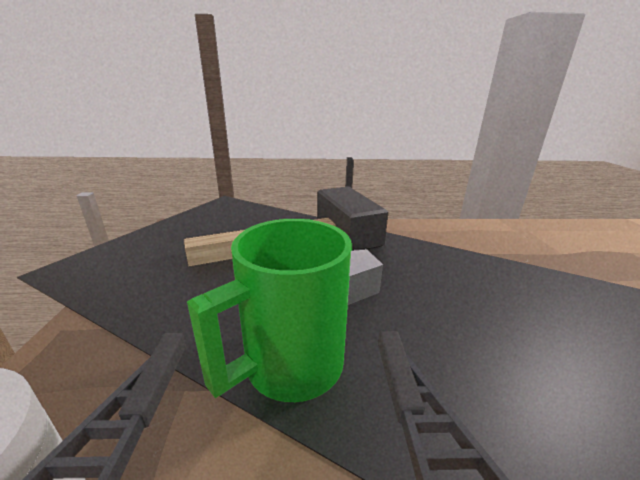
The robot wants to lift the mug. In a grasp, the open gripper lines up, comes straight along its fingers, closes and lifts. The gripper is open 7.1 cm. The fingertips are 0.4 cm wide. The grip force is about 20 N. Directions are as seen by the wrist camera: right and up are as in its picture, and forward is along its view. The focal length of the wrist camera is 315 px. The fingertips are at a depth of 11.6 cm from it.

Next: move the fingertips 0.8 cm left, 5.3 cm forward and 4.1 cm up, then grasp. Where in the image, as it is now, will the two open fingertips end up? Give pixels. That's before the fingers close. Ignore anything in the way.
[213, 231] and [345, 232]

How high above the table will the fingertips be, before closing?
10.4 cm

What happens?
The fingers miss it, and close on air.

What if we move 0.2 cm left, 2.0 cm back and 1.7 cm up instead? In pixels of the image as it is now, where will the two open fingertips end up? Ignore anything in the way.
[150, 304] and [384, 302]

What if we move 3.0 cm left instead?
[103, 339] and [298, 337]

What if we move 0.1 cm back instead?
[184, 340] and [378, 338]

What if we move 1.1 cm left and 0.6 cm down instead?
[154, 355] and [347, 353]

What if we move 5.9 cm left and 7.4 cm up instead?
[24, 136] and [220, 138]

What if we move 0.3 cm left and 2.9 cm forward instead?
[206, 319] and [360, 318]

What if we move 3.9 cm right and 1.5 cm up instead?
[292, 298] and [483, 297]

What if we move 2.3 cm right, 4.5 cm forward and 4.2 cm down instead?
[268, 393] and [407, 391]
